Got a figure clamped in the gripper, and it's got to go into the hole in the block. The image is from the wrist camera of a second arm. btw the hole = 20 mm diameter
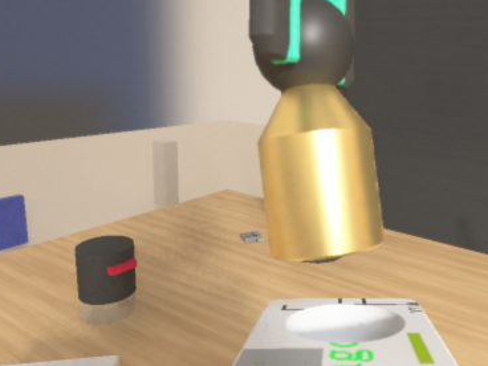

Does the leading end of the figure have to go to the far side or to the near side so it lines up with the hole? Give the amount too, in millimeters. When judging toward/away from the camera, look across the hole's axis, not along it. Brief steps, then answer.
Leading end at [328, 248], hole at [345, 321]
Gap along the axis ≈ 12.1 mm
Pushed straight in, it lands at [327, 322]
Its miss has a component of 0.9 px to the near side
Scale that way ≈ 1.91 px/mm
Offset = 0.9 / 1.91 = 0.5 mm
Final answer: Far side, 0.5 mm
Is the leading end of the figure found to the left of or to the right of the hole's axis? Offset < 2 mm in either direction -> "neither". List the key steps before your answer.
Leading end at [328, 248], hole at [345, 321]
Gap along the axis ≈ 12.1 mm
Pushed straight in, it lands at [327, 322]
Its miss has a component of 17.5 px left
Scale that way ≈ 6.01 px/mm
Offset = 17.5 / 6.01 = 2.9 mm
Final answer: Left
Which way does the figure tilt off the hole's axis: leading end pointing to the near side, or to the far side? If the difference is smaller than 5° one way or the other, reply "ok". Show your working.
If it were straight, the figure would be seen about 81° from end-on
It's seen about 81° from end-on
Its tail end leans 81 - 81 = 0°
Final answer: ok
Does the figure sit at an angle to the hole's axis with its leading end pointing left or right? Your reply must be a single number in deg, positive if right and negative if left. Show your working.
Leading end at [328, 248]
30 mm back along its center line: [306, 71]
If it were straight, that would be at [328, 70]
The difference has a component of 21.3 px left
At about 5.93 px/mm, that's 21.3 / 5.93 = 3.6 mm
Its tail end leans asin(3.6 / 30) = 7° that way, so its leading end points right
Final answer: +7
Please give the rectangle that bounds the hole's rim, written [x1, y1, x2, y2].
[285, 304, 405, 342]
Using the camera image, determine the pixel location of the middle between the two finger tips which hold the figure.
[310, 74]
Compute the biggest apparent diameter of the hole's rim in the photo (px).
120 px
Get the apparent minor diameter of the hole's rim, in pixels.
38 px
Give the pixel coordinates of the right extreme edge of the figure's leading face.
[381, 242]
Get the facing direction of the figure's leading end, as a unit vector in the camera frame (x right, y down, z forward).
[0.12, 0.99, -0.03]
